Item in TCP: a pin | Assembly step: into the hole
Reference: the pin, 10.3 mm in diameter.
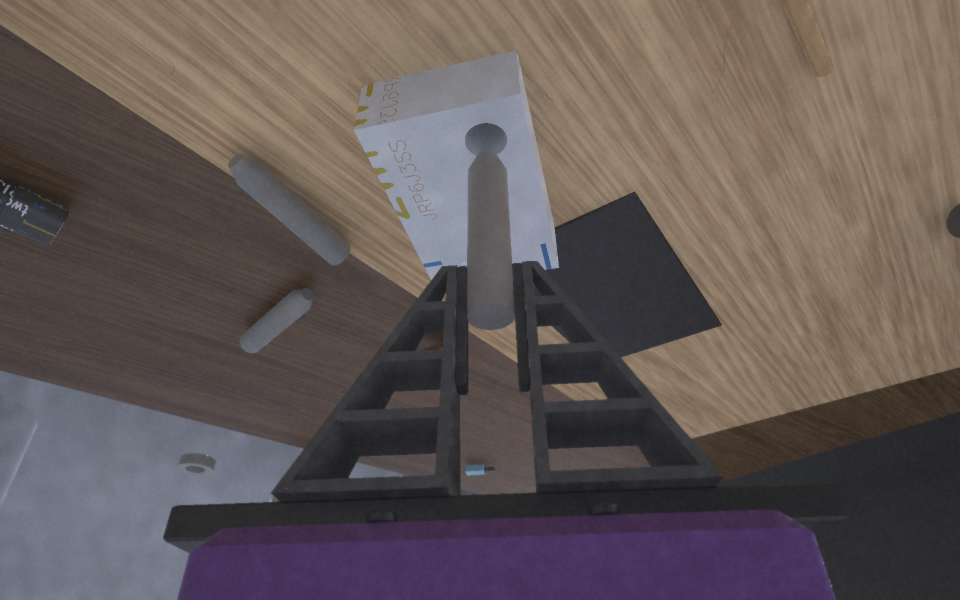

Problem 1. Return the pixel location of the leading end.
[486, 158]
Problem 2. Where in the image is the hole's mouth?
[485, 140]
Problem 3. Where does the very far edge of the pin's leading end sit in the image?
[487, 166]
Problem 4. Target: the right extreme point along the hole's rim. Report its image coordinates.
[507, 140]
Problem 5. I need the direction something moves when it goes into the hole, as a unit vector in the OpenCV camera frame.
[-0.01, -0.81, 0.59]
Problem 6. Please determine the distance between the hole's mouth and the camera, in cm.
16.5 cm
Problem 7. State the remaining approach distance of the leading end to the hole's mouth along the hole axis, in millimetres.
6.6 mm
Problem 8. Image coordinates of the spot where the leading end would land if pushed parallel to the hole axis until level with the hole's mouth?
[486, 141]
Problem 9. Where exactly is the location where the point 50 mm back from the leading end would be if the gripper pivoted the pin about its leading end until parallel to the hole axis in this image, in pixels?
[490, 313]
